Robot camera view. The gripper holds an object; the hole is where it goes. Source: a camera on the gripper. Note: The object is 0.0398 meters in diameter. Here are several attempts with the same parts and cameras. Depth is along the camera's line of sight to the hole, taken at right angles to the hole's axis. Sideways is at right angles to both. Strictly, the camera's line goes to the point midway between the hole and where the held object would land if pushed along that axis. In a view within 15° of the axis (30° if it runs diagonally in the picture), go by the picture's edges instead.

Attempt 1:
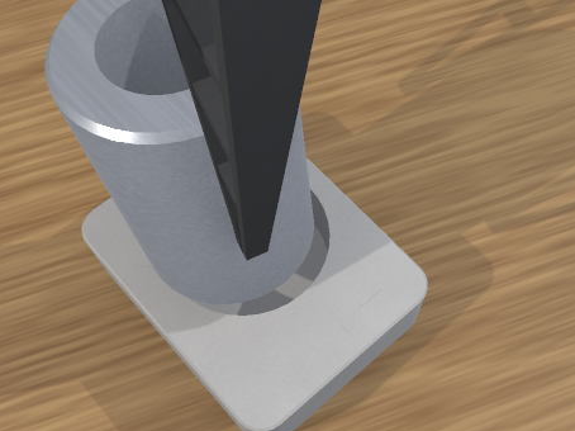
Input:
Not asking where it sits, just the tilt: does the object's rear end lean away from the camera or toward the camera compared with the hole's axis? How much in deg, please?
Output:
away, 5°
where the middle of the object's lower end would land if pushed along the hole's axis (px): (233, 242)

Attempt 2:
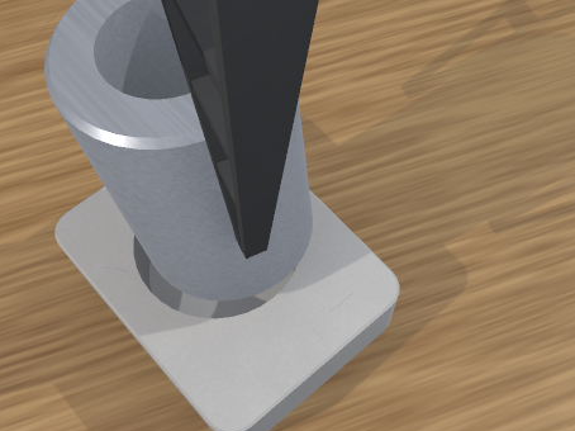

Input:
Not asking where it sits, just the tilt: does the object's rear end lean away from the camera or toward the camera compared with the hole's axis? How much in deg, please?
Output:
away, 3°
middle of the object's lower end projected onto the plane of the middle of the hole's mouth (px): (232, 239)

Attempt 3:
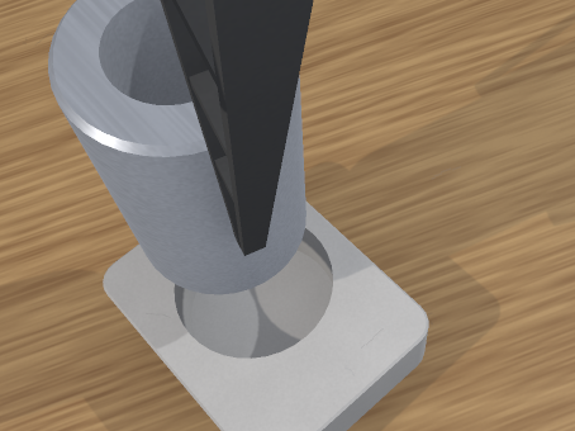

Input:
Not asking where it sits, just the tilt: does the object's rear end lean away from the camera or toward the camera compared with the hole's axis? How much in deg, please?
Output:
toward, 5°
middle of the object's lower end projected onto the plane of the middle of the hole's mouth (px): (239, 258)

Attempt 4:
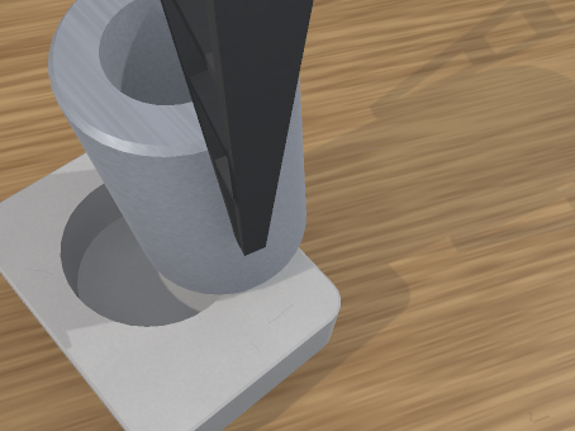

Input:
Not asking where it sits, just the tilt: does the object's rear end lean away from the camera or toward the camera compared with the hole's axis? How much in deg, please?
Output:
toward, 2°
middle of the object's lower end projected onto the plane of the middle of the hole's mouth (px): (222, 223)
